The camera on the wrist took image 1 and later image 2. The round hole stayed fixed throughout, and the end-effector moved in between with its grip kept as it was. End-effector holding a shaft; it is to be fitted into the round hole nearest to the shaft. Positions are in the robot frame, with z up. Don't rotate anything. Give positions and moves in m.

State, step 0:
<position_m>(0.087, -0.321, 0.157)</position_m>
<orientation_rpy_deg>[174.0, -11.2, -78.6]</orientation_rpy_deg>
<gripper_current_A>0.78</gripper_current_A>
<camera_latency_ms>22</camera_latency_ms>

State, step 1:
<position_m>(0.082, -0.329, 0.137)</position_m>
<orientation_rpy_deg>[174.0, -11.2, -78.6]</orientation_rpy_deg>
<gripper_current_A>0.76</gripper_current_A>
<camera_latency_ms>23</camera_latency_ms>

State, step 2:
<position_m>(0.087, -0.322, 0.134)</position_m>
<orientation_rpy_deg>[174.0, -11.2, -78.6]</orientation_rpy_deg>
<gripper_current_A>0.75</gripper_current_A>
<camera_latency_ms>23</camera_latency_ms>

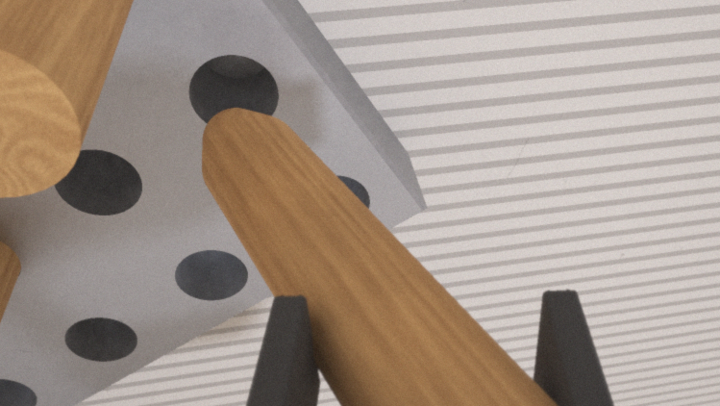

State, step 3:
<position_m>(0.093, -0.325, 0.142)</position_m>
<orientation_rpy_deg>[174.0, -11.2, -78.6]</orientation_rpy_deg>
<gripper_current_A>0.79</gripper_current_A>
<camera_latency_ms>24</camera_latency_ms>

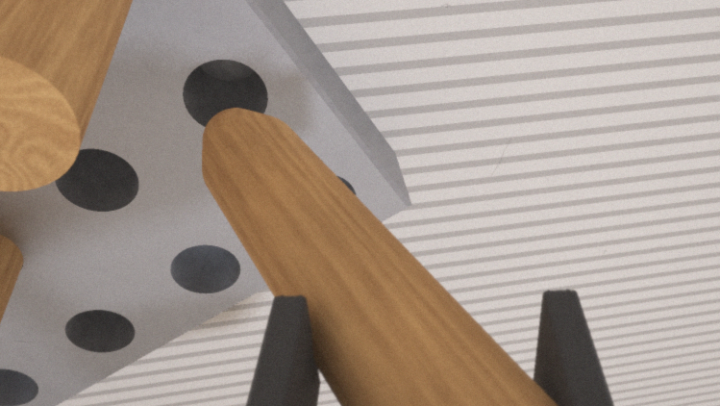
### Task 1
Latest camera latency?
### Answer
24 ms
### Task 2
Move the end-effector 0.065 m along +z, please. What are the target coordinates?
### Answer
(0.093, -0.325, 0.207)
